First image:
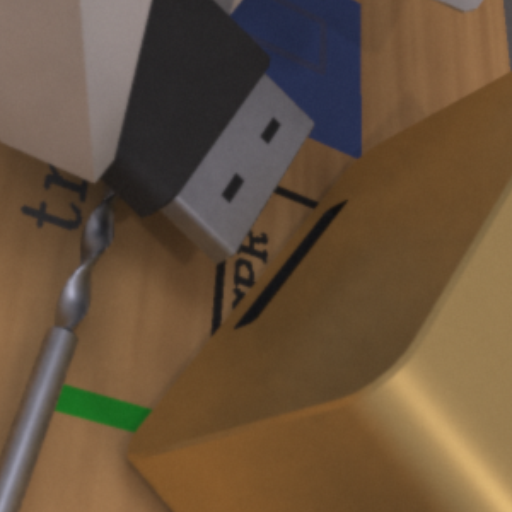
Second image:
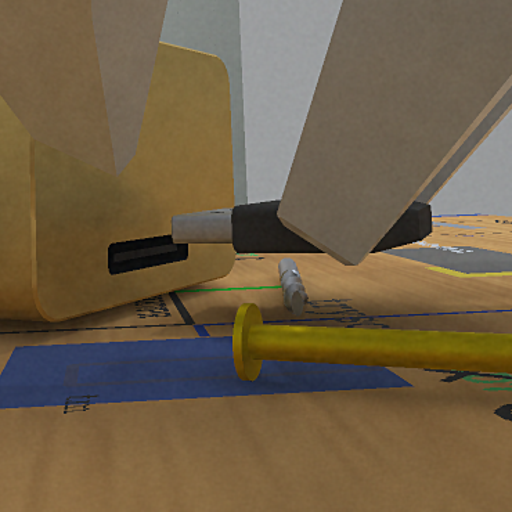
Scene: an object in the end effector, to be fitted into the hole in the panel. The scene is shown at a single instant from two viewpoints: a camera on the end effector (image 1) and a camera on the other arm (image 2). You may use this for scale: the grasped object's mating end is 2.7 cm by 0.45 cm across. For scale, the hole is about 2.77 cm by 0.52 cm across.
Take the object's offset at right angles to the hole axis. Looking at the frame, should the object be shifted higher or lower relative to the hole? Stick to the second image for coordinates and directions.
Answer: Lower

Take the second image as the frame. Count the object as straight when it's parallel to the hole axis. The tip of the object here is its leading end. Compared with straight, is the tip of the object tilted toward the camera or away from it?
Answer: The tip is tilted 7° toward the camera.

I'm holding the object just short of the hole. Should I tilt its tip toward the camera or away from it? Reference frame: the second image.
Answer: Away from the camera.

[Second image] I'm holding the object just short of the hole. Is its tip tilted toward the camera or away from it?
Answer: Toward the camera.
